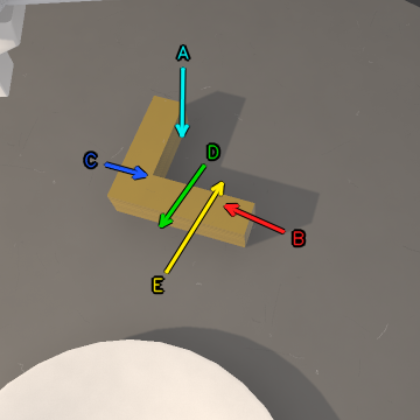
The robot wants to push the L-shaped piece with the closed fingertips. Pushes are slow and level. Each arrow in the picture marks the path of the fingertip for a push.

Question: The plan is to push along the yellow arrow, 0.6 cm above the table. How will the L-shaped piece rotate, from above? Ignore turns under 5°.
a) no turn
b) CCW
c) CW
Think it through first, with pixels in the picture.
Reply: The push goes from (166, 271) to (221, 183).
In the picture, it goes mostly up.
The center of mass is at (172, 181). Projected to the push's height, it's at (174, 186).
The push's line passes right of the center of mass.
Pushing up, right of the center of mass, turns it counterclockwise.
Answer: b
